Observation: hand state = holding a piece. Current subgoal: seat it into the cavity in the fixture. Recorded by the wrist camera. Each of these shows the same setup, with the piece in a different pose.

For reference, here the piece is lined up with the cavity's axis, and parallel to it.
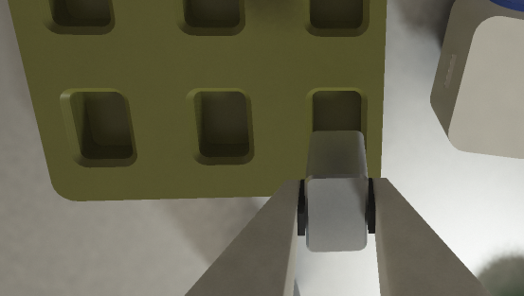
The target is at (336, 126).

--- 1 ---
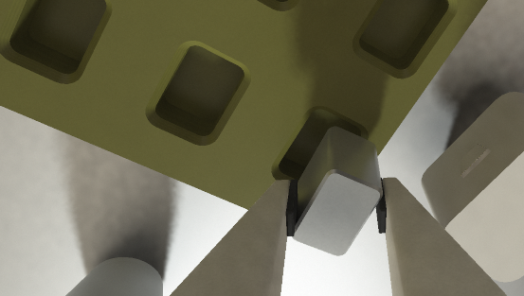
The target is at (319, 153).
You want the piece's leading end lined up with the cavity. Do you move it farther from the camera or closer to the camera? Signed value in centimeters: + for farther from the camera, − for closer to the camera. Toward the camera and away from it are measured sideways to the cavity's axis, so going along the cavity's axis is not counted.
-0.24
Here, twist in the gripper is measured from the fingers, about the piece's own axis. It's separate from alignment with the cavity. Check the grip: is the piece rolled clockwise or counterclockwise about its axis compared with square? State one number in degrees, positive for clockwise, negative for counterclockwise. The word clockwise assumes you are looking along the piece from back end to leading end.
28
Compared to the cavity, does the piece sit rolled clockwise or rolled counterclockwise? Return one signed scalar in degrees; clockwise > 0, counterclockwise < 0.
-3
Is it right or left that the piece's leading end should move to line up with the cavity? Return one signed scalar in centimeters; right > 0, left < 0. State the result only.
-0.48
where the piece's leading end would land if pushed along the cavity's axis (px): (336, 159)

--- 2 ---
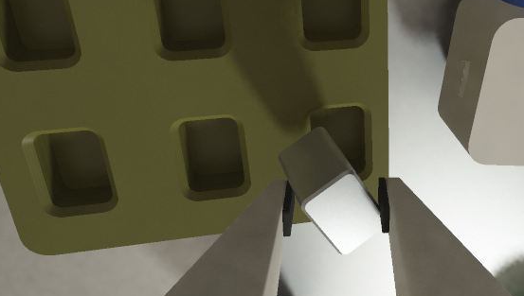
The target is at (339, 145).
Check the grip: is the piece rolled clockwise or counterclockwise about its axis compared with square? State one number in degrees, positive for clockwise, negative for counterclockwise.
-29
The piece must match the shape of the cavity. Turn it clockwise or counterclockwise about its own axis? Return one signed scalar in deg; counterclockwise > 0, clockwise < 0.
-27
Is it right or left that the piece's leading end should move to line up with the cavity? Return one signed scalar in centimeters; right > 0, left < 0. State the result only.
0.72
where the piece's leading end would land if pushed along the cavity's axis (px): (315, 148)

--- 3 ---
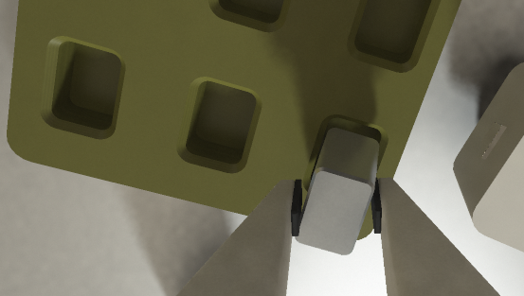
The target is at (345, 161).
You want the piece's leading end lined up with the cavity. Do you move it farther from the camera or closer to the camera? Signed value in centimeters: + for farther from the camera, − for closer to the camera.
0.00
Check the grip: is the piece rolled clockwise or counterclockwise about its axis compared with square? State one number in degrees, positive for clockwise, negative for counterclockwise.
16
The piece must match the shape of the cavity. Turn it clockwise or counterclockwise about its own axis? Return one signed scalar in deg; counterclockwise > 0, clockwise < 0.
-1
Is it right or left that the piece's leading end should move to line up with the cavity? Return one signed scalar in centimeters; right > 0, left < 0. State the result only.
0.00
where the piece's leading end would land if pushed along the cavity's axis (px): (345, 161)

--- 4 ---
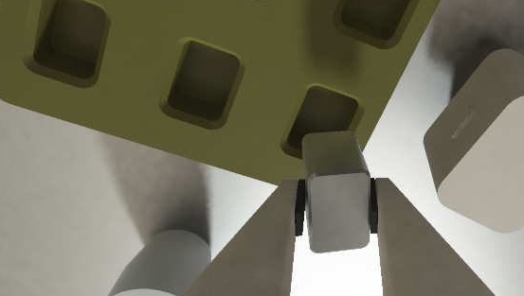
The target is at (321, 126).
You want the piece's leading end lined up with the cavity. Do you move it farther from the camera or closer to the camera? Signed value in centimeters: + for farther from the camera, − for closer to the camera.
-0.42
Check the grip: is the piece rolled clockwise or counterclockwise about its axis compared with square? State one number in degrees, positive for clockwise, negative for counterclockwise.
0
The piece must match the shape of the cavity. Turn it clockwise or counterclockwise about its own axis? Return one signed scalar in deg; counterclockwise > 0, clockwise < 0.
-22
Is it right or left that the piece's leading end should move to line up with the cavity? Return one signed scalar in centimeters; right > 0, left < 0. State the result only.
-0.36
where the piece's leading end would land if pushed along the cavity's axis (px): (332, 138)

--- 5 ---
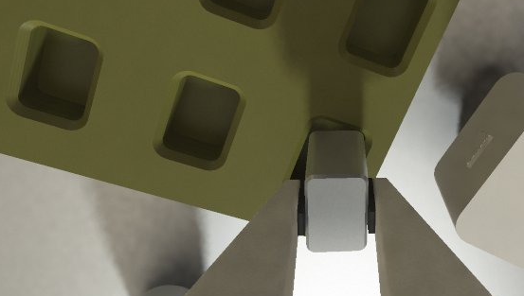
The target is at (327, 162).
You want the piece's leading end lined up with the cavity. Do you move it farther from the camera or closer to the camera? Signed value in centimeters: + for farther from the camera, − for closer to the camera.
0.05
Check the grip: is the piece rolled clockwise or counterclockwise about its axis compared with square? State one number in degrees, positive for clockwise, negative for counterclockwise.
0
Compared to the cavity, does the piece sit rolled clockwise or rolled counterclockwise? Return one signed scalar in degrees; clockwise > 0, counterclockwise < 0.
-21
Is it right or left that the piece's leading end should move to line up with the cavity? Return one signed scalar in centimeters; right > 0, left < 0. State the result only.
-0.28
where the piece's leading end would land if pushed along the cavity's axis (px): (336, 161)

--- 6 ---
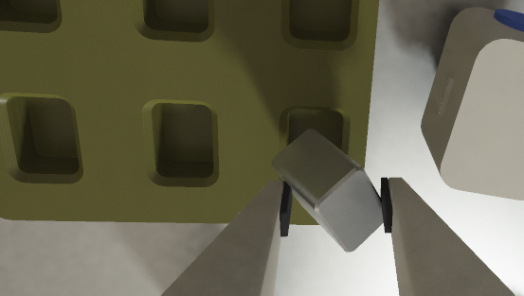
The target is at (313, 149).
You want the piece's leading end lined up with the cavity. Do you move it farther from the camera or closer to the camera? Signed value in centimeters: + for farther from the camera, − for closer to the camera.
-0.21
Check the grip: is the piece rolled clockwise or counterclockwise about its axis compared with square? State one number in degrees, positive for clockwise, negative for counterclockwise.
-27
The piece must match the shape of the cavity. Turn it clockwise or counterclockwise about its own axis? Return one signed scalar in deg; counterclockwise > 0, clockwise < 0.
-31
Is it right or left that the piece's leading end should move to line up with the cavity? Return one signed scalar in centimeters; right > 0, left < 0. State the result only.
0.13
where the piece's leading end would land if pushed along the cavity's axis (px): (309, 155)

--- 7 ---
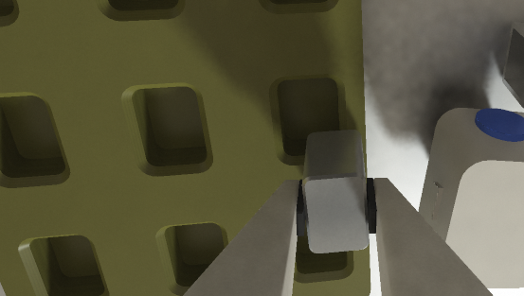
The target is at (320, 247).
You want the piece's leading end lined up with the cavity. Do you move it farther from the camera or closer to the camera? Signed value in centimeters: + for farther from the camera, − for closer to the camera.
3.13
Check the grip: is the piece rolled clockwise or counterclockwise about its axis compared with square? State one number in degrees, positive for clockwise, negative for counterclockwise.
-4
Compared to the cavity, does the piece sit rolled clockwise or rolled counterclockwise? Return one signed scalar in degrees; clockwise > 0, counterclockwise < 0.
-1
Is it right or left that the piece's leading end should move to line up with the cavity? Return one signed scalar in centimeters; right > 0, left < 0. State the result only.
-0.58
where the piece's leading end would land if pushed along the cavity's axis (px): (336, 163)
